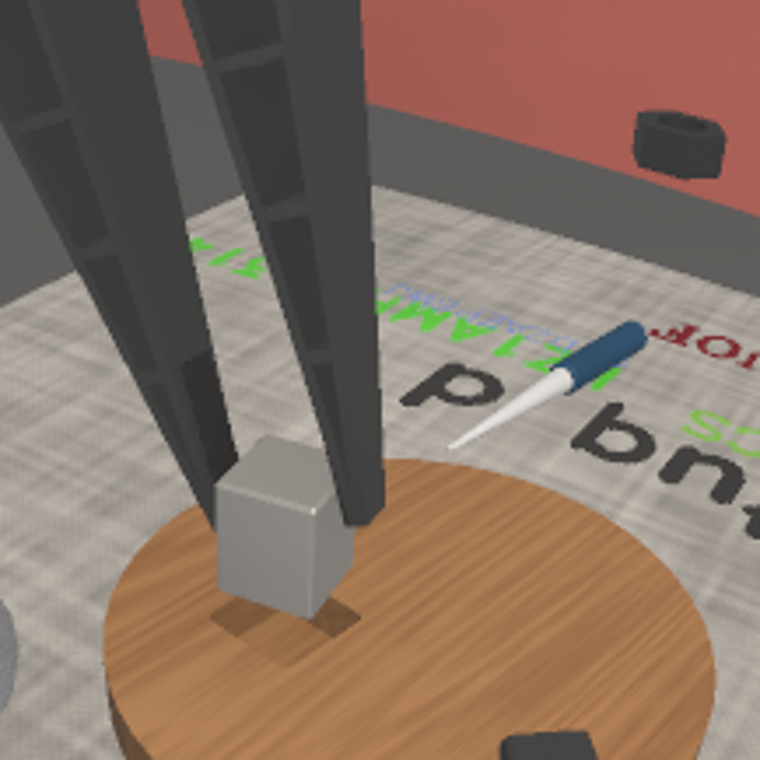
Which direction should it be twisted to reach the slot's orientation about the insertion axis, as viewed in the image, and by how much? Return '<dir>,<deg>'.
clockwise,18.2
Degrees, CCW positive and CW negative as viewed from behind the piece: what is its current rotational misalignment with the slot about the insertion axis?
18.2°
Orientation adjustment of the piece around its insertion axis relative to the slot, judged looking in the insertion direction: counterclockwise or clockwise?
clockwise
